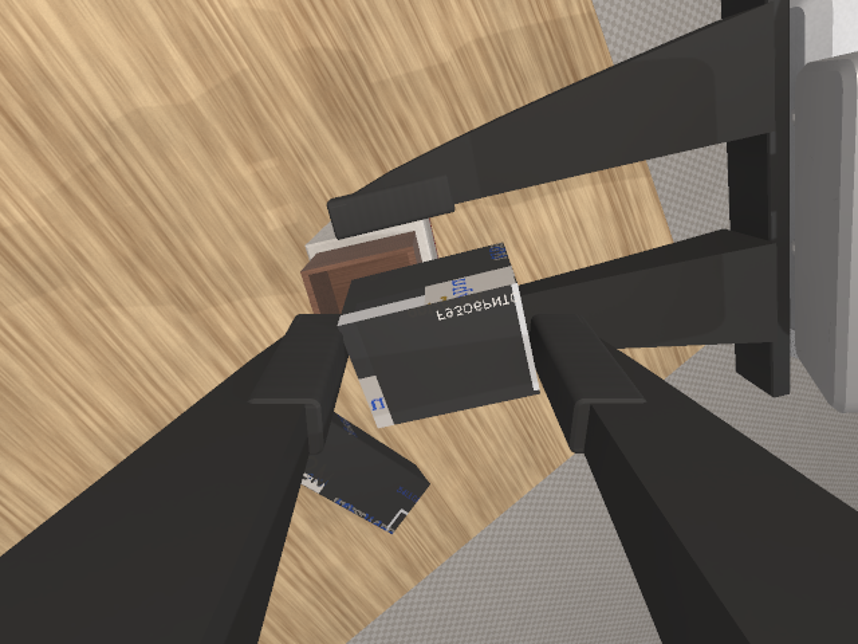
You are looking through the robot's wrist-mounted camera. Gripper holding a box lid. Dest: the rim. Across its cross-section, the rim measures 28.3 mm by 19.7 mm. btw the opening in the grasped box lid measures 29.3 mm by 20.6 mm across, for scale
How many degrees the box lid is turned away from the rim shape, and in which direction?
2° counterclockwise

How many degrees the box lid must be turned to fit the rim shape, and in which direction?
2° clockwise

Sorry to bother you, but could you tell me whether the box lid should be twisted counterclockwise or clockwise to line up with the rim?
Clockwise

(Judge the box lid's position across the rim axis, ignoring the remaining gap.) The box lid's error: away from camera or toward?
Toward the camera.

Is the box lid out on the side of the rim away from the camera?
No

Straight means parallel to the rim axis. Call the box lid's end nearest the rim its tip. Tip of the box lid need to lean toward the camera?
No

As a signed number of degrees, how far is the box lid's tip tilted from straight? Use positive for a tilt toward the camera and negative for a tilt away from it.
+8°

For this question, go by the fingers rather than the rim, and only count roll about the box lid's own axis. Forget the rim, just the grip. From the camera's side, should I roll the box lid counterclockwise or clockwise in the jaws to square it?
clockwise

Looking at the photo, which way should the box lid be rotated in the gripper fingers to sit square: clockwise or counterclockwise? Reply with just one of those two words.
clockwise

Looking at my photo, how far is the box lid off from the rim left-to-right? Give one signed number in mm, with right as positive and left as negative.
+17.5 mm

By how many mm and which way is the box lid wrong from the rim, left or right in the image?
17.5 mm right

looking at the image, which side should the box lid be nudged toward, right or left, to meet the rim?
left
